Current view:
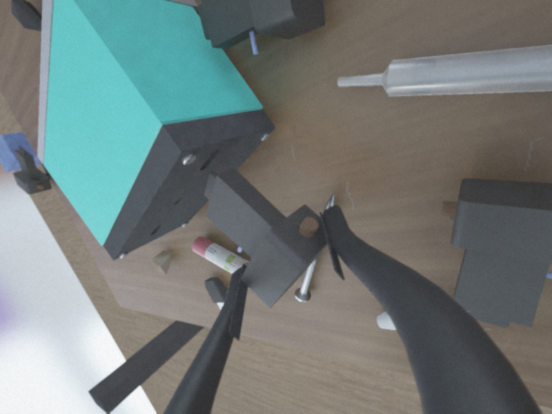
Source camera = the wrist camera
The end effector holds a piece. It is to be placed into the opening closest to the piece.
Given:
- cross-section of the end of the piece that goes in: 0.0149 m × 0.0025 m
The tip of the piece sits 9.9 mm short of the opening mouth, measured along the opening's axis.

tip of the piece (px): (208, 183)
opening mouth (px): (209, 160)
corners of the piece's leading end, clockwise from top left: (209, 172), (213, 171), (208, 193), (204, 194)
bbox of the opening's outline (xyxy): [200, 149, 219, 170]
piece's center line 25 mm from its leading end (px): (248, 219)
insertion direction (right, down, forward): [-0.58, -0.82, -0.01]
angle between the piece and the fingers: 60°
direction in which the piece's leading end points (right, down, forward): [-0.73, -0.65, 0.21]
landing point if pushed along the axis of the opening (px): (196, 165)
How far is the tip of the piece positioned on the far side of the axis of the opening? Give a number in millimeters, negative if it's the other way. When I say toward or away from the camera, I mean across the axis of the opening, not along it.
-5
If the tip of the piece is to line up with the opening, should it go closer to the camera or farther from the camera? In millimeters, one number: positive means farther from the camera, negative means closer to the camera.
+5
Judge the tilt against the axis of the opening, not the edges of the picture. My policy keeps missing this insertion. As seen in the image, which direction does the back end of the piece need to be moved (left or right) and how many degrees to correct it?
Left, 11 degrees
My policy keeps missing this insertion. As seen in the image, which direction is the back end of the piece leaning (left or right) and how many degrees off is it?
Right, 11 degrees
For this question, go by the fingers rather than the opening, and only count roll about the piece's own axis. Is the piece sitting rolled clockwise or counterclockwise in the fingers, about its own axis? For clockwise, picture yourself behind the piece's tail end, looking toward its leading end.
counterclockwise
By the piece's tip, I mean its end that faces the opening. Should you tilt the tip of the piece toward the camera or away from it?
toward
